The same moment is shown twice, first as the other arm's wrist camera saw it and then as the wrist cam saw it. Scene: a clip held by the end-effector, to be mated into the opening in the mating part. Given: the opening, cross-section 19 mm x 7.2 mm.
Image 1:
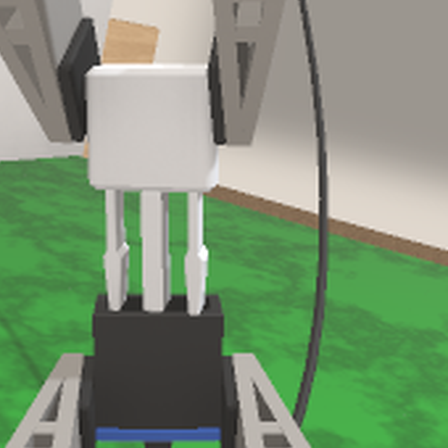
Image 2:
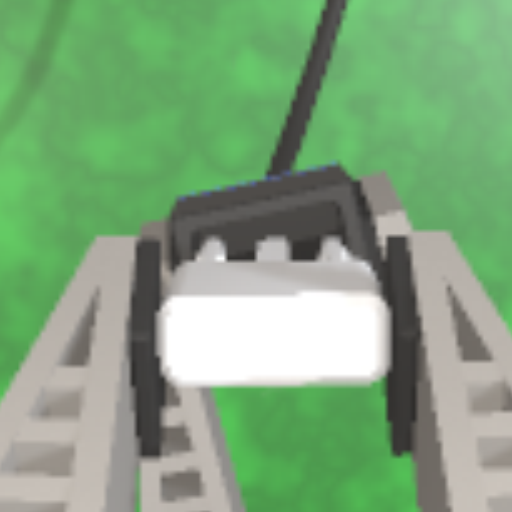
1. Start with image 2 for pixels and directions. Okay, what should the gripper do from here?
Swing the clip's back end 2° up in the image, pivoting on its tip. Twist it 12° counterclockwise, as seen from its back end. Shift the clip 3 mm up in the image. Then guide it straight in.

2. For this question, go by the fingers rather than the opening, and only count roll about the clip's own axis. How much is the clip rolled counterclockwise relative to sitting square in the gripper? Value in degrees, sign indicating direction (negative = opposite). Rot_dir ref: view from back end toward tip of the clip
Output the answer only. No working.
0

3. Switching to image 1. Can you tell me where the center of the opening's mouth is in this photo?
(158,303)

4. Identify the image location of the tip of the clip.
(157,306)

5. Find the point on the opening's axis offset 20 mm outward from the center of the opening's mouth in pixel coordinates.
(158,197)

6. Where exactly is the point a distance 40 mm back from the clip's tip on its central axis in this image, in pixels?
(152,84)

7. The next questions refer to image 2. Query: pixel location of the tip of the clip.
(272,262)

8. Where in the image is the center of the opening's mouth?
(269,242)

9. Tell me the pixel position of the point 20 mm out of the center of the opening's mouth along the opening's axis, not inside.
(271,266)

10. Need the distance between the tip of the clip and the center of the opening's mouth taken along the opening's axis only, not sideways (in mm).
0 mm

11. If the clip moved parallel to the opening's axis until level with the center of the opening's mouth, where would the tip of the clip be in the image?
(272,262)

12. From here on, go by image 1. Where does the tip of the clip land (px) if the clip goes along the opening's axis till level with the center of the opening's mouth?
(157,308)
